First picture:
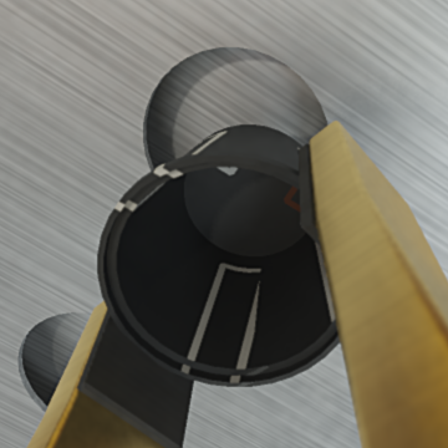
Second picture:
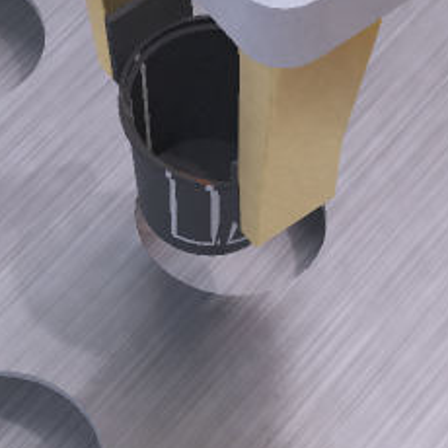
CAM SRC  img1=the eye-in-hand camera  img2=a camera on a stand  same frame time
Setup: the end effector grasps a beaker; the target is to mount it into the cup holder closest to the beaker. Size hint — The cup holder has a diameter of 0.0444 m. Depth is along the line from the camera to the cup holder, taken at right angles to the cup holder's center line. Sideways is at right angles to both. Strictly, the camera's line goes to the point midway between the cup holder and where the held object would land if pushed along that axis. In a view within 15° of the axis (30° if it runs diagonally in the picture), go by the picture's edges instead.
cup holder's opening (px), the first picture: (235, 146)
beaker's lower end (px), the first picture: (251, 194)
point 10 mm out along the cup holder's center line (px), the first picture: (227, 159)
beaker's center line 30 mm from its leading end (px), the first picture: (236, 259)
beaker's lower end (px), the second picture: (207, 195)
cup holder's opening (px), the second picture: (230, 214)
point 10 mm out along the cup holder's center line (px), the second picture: (235, 189)
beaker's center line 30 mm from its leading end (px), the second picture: (218, 120)
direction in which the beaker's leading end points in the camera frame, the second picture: [0.02, 0.45, 0.89]
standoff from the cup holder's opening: 15 mm
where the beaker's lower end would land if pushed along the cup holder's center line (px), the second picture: (201, 232)
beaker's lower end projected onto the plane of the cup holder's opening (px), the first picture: (261, 173)
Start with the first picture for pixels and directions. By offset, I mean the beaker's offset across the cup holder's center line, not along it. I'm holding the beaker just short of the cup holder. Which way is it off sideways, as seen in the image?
Right.
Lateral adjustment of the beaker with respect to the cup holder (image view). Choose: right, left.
Left
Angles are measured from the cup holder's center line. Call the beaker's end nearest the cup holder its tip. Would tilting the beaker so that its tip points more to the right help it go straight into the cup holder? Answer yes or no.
yes
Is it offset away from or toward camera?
Away
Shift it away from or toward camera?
Toward
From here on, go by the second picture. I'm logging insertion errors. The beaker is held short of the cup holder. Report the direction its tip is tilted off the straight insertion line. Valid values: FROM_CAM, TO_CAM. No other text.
FROM_CAM
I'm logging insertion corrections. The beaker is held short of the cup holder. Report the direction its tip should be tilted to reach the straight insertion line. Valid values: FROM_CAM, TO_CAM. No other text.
TO_CAM
